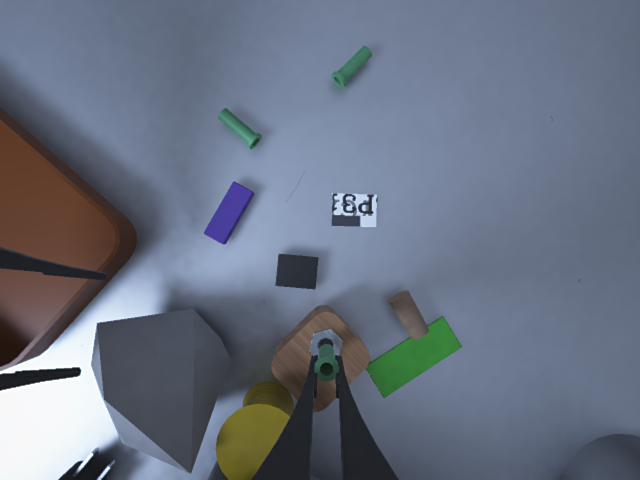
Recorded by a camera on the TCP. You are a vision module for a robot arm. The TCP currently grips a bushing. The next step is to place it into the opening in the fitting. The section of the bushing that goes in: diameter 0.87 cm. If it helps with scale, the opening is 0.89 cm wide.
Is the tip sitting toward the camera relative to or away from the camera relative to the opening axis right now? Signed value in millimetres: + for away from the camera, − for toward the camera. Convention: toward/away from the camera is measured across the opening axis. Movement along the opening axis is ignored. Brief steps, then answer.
Tip at (326, 351), opening at (326, 346)
Gap along the axis ≈ 7.2 mm
Pushed straight in, it lands at (325, 348)
Its miss has a component of 1.8 px away from the camera
Scale that way ≈ 1.76 px/mm
Offset = 1.8 / 1.76 = 1.0 mm
Final answer: 1.0

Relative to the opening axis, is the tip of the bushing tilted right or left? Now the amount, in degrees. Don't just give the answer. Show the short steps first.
Tip at (326, 351)
20 mm back along its center line: (326, 363)
If it were straight, that would be at (329, 363)
The difference has a component of 2.5 px left
At about 2.02 px/mm, that's 2.5 / 2.02 = 1.2 mm
Its rear end leans asin(1.2 / 20) = 3° that way, so its tip points right
Final answer: right, 3°
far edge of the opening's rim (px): (327, 354)
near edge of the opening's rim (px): (324, 338)
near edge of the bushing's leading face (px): (325, 344)
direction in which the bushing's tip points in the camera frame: [0.02, 0.03, 1.00]
